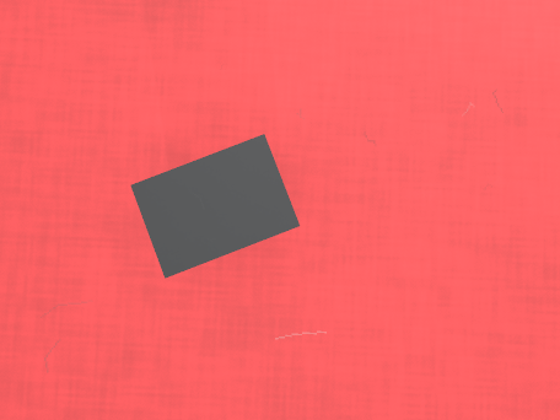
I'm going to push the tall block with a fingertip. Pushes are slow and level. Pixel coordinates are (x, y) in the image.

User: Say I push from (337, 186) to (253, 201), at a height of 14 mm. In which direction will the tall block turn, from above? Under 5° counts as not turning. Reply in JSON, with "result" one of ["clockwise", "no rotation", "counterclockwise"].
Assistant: {"result": "no rotation"}

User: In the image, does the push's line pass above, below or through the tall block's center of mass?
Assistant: Through it

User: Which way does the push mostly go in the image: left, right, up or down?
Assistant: left
